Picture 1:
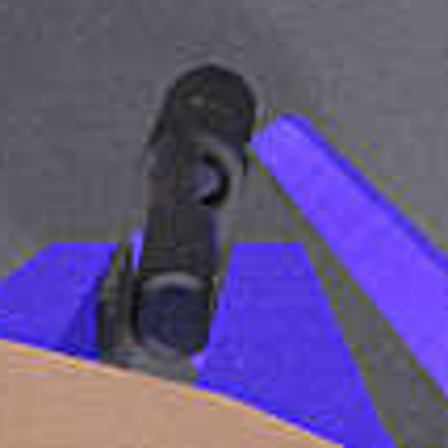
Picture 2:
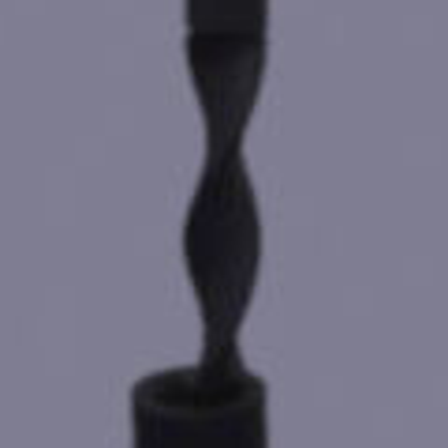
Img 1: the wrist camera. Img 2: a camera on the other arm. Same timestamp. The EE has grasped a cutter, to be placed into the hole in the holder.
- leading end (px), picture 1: [188, 162]
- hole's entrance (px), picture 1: [189, 185]
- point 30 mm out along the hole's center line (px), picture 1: [172, 245]
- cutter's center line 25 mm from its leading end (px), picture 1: [184, 205]
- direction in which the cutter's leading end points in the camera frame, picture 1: [-0.05, -0.13, 0.99]
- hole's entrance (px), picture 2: [198, 389]
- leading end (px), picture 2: [219, 379]
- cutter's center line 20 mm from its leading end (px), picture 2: [222, 213]
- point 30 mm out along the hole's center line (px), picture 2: [189, 131]
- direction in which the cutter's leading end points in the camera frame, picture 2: [-0.05, 0.94, 0.35]
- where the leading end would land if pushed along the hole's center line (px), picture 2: [219, 381]
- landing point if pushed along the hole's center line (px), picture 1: [189, 161]

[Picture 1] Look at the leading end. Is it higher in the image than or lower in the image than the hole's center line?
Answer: higher

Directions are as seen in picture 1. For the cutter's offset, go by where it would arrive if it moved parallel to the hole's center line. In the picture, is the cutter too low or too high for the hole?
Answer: It's too high in the picture.

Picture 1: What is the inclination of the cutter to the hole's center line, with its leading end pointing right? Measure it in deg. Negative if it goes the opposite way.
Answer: -3

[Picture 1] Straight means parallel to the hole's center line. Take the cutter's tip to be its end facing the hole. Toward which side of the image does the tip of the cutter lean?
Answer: Left

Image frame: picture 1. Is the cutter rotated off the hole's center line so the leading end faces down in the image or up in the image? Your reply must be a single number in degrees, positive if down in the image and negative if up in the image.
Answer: +1

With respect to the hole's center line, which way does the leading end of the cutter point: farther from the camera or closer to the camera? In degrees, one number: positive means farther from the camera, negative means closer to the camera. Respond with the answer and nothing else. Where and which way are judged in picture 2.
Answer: +1
